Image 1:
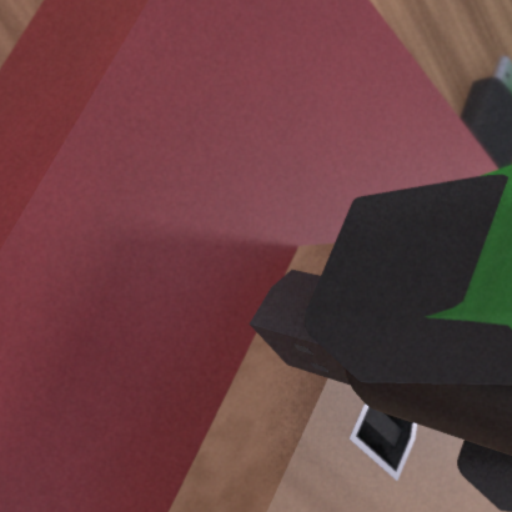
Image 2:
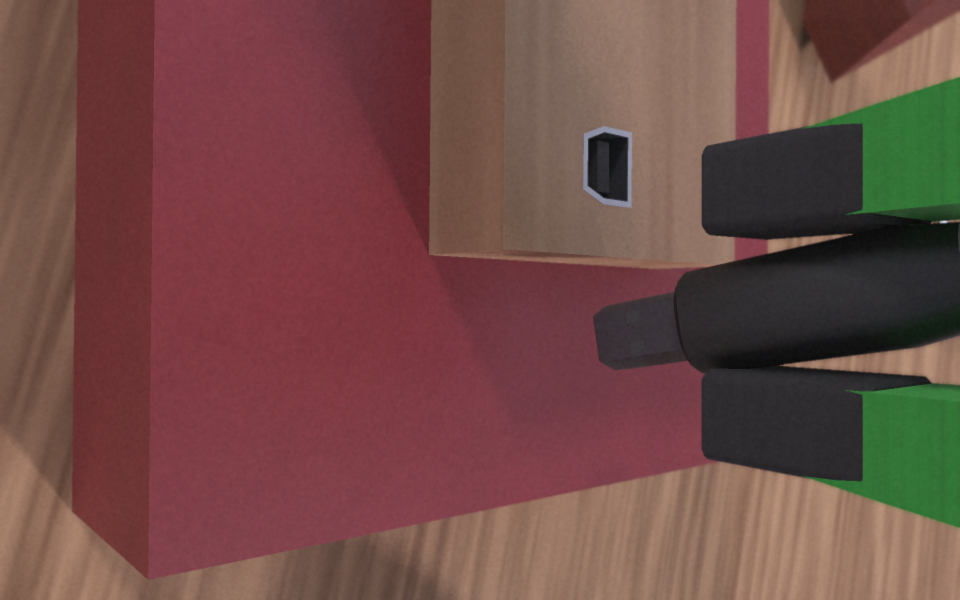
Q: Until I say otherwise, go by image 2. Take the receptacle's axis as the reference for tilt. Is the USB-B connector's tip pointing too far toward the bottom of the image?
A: Yes

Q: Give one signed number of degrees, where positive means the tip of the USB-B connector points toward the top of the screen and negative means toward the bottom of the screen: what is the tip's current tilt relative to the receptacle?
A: -10

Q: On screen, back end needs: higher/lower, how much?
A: Lower, 10°

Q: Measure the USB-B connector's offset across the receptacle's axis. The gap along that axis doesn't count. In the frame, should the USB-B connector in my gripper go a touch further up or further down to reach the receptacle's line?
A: up

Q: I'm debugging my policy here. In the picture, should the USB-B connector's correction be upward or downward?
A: Upward

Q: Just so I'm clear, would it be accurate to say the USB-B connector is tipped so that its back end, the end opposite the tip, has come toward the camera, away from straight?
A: No

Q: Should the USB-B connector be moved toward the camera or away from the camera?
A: away from the camera
